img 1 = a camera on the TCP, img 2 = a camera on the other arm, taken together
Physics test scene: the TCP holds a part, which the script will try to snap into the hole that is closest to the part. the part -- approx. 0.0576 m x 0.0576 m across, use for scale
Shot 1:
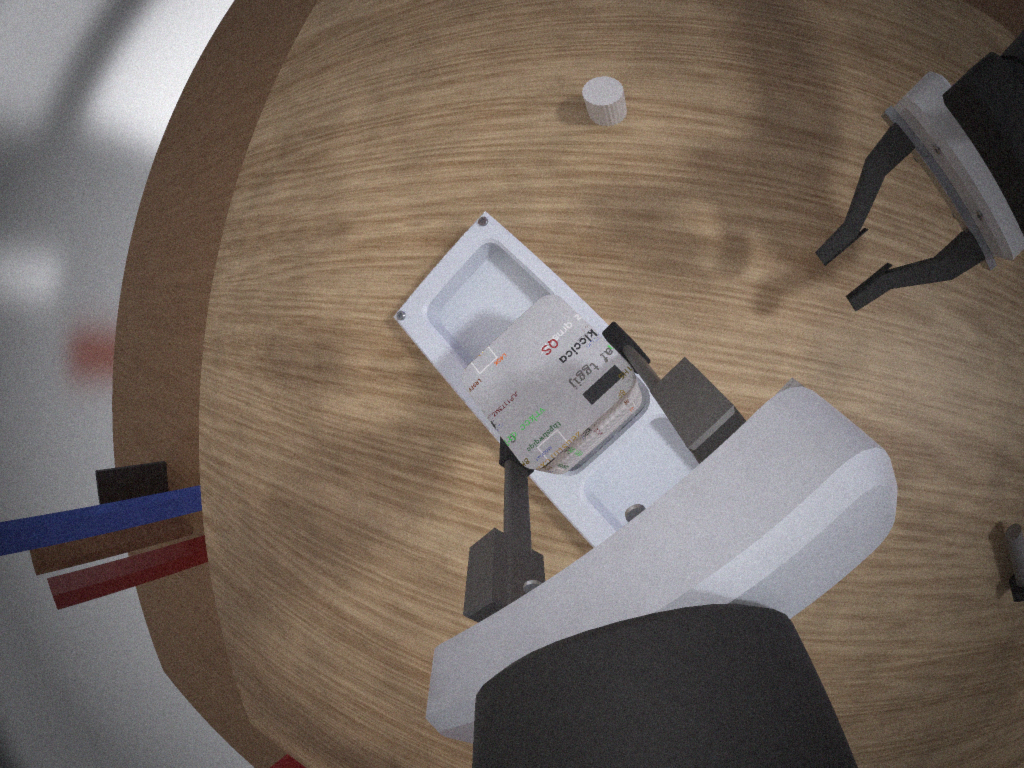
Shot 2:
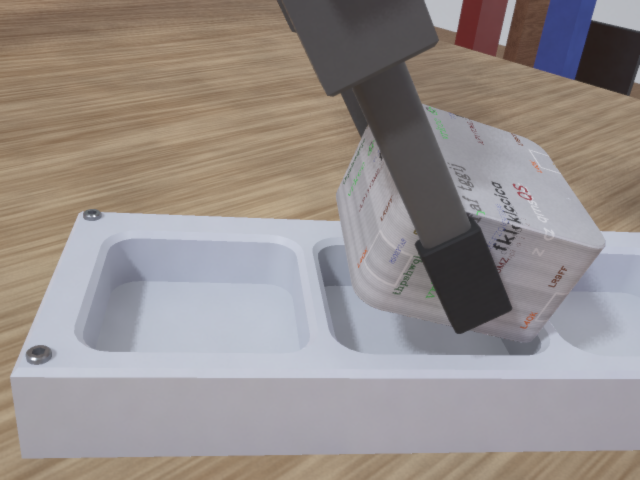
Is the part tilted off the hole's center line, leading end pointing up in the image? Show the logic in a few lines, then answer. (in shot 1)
Leading end at [565, 397]
30 mm back along its center line: [546, 380]
If it were straight, that would be at [550, 400]
The difference has a component of 19.7 px up in the image
At about 2.4 px/mm, that's 19.7 / 2.4 = 8.2 mm
Its tail end leans asin(8.2 / 30) = 16° that way, so its leading end points down in the image
Answer: No
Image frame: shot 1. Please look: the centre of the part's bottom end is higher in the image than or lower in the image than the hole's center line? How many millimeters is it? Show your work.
Leading end at [565, 397], hole at [569, 397]
Gap along the axis ≈ 10.3 mm
Pushed straight in, it lands at [569, 396]
Its miss has a component of 0.8 px up in the image
Scale that way ≈ 1.95 px/mm
Offset = 0.8 / 1.95 = 0.4 mm
Answer: 0.4 mm higher
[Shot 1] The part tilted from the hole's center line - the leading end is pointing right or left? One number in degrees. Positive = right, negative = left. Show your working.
Leading end at [565, 397]
30 mm back along its center line: [546, 380]
If it were straight, that would be at [550, 400]
The difference has a component of 4.8 px left
At about 2.32 px/mm, that's 4.8 / 2.32 = 2.1 mm
Its tail end leans asin(2.1 / 30) = 4° that way, so its leading end points right
Answer: +4
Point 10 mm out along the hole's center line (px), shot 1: [565, 398]
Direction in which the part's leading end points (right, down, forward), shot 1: [0.37, 0.26, 0.89]
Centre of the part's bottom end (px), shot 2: [429, 261]
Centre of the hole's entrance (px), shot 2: [422, 289]
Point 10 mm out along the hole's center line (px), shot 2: [427, 261]
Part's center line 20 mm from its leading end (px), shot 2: [460, 209]
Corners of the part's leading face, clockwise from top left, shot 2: [332, 185], [485, 228], [541, 348], [354, 305]
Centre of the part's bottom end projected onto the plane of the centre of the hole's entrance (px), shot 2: [423, 289]
